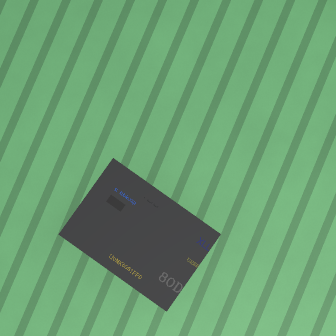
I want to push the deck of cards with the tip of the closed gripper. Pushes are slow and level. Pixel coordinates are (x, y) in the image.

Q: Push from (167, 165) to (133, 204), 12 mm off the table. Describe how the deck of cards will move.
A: It slides, and turns counterclockwise by about 25° (seen from above).
